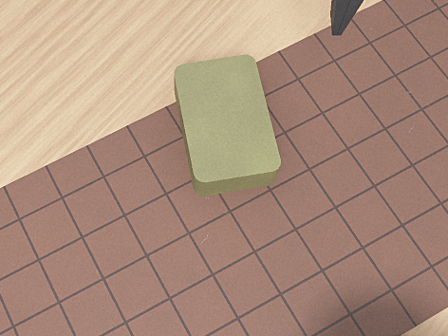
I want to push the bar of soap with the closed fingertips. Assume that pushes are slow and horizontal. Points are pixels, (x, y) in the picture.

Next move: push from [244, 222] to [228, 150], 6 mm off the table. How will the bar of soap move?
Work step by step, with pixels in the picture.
In the picture, it goes mostly up.
The center of mass is at [224, 124].
The push's line passes through the center of mass.
Pushing up, through the center of mass, slides it with almost no turn.
Answer: It slides along with almost no turn.
